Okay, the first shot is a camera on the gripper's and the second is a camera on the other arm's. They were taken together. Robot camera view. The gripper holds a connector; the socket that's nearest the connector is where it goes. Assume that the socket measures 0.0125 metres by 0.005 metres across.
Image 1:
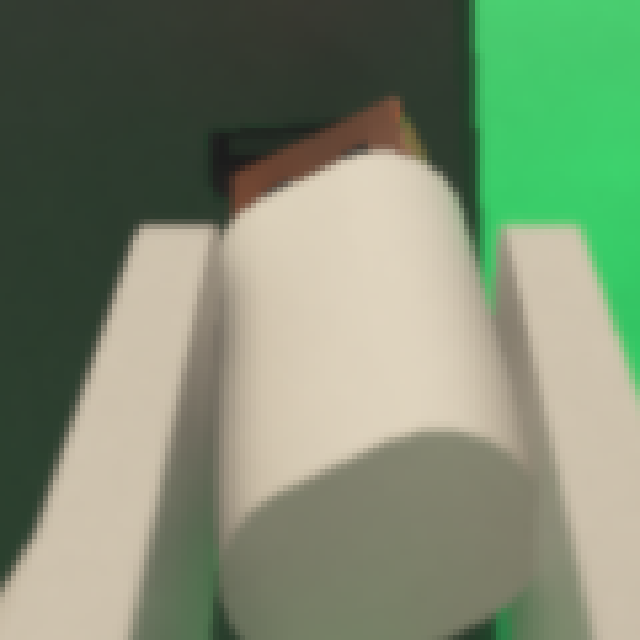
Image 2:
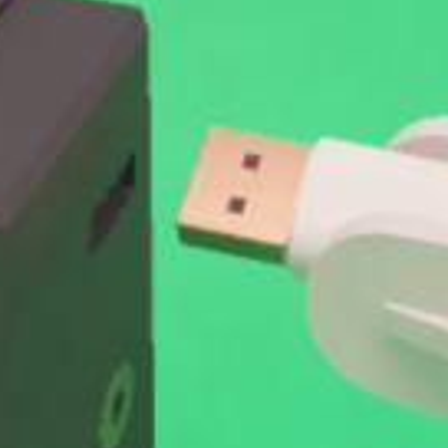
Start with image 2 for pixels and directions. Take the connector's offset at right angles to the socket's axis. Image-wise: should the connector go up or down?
Down

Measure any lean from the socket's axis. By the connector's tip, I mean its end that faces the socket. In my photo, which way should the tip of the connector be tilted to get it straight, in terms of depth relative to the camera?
Away from the camera

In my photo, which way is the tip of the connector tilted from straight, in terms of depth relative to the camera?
Toward the camera

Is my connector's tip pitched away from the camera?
No.
